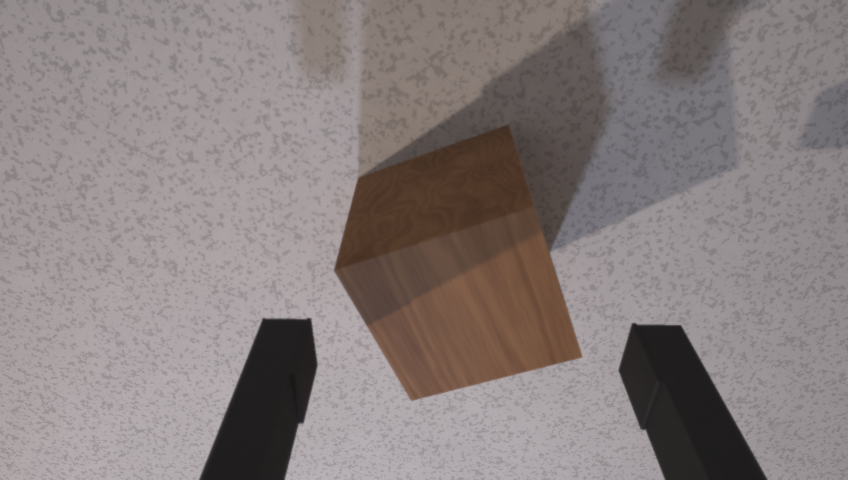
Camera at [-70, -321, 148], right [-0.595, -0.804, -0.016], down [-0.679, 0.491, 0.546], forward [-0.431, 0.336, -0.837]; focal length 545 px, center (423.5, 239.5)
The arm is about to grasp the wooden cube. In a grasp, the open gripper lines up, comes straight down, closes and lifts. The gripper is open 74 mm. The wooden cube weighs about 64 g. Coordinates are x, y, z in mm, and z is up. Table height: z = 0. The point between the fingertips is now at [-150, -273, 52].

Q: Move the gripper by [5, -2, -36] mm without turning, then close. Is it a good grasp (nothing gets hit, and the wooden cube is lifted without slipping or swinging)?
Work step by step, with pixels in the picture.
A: Open fingertips: [329, 241] and [585, 245]
Their height above the table: 17 mm
Way in: clear.
The fingers overlap it by 31 mm from their tips.
Width at the pads: 56 mm
Once gripped, the pads press on it about 15° from head-on.
Weight: about 64 g
Center of mass: [460, 260], 1 mm horizontally from the middle of where it's gripped
The pads can hold that.
Answer: Yes.
